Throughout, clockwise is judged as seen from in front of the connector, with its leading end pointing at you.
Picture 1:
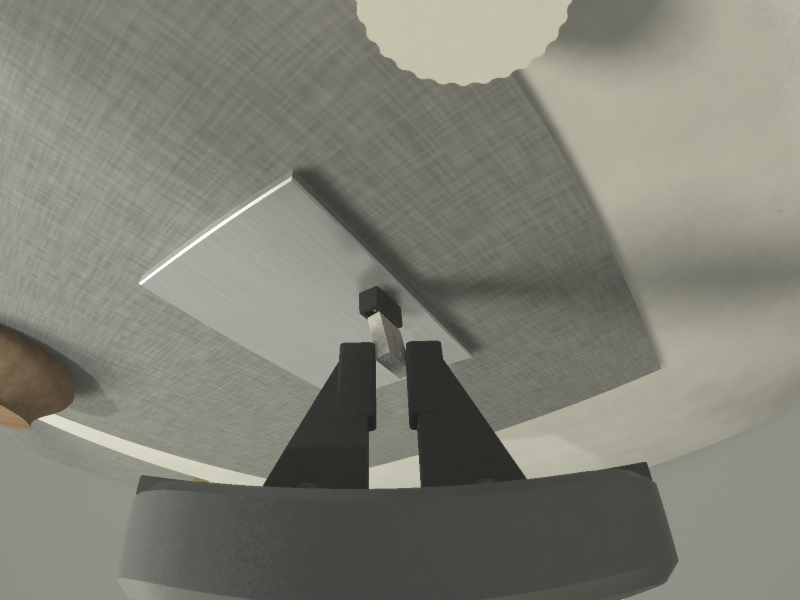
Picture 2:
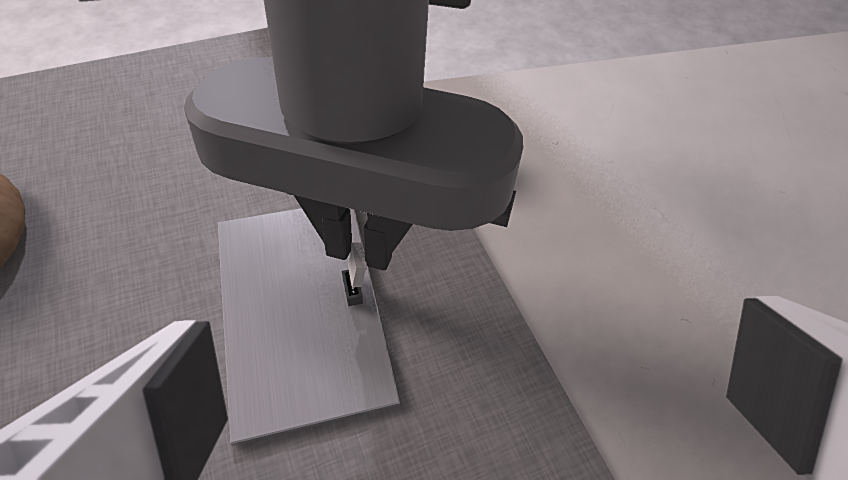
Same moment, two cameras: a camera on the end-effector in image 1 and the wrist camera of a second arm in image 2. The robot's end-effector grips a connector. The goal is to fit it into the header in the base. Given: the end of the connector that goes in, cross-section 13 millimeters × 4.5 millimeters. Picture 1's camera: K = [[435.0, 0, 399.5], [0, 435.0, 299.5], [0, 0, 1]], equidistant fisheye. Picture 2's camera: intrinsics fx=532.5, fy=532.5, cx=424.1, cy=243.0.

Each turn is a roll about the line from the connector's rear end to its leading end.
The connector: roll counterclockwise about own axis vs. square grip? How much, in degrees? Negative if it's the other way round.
-31
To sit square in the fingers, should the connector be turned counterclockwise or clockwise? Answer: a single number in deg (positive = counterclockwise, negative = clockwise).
31
